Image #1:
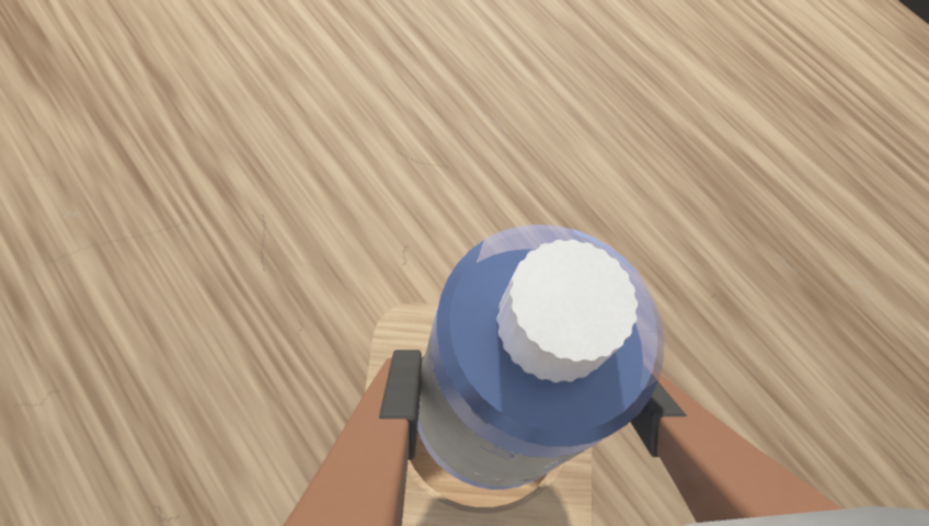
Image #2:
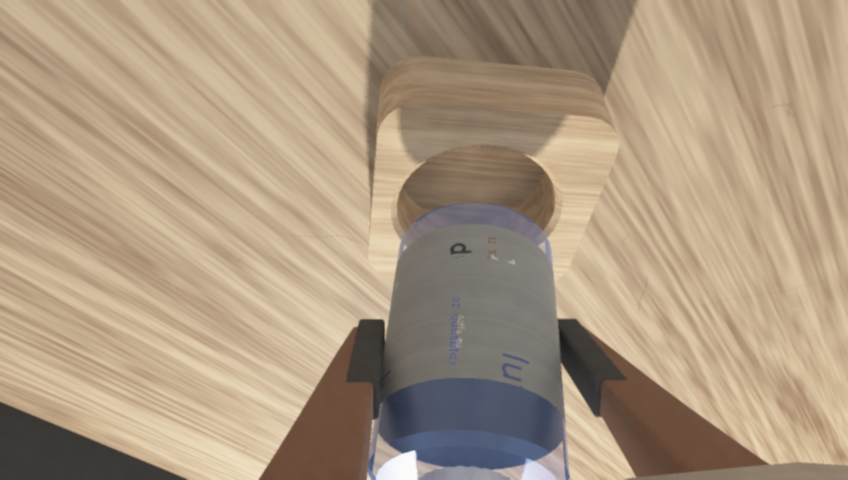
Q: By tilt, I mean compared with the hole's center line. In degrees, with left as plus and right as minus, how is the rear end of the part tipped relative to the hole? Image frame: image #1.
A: -5.7°

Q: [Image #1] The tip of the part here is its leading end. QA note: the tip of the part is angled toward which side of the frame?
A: Left

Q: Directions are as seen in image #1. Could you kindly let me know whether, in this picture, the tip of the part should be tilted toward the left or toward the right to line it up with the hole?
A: The tip should be tilted toward the right.

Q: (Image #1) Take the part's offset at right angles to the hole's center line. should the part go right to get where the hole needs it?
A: no

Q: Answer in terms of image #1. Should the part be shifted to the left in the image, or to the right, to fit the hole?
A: It should be shifted to the left.

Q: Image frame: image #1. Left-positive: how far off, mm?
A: -2 mm
